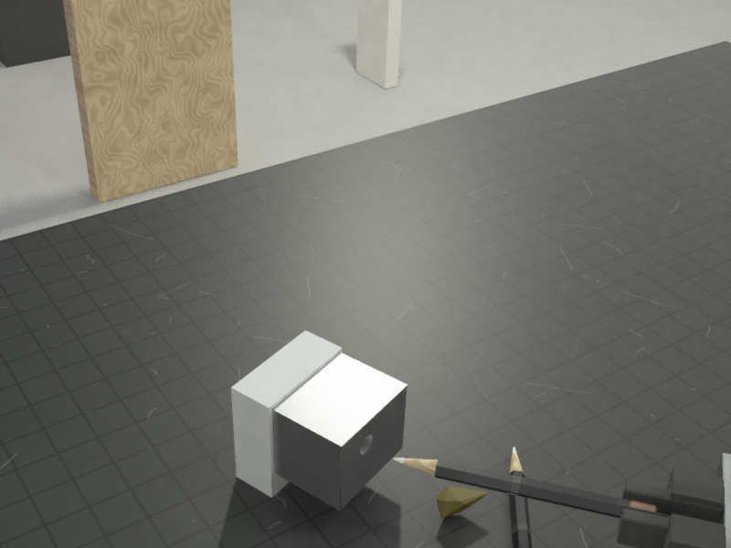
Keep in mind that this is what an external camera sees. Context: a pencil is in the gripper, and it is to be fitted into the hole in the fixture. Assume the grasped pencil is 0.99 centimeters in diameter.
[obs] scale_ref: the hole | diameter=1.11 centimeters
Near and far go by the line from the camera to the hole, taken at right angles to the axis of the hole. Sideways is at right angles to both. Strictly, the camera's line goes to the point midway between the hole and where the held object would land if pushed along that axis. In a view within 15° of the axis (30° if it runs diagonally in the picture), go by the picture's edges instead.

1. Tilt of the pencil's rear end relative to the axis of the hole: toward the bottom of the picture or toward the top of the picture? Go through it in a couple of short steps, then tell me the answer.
Leading end at (393, 458)
50 mm back along its center line: (488, 479)
If it were straight, that would be at (476, 502)
The difference has a component of 26.5 px toward the top of the picture
At about 2.01 px/mm, that's 26.5 / 2.01 = 13.2 mm
Its rear end leans asin(13.2 / 50) = 15° that way, so its leading end points toward the bottom of the picture
Final answer: Up

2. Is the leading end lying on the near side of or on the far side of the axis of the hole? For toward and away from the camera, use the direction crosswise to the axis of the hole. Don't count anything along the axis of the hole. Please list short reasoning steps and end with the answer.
Leading end at (393, 458), hole at (366, 444)
Gap along the axis ≈ 15.1 mm
Pushed straight in, it lands at (369, 446)
Its miss has a component of 3.9 px to the far side
Scale that way ≈ 0.76 px/mm
Offset = 3.9 / 0.76 = 5.1 mm
Final answer: Far side

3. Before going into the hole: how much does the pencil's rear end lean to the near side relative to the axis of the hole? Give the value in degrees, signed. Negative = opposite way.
-13

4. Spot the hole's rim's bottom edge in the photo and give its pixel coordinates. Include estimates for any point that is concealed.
(361, 454)

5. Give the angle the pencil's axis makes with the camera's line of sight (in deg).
81

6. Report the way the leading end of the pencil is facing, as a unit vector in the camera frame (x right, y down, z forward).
[-0.96, -0.17, 0.22]

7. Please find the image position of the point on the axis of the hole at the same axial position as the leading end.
(390, 457)
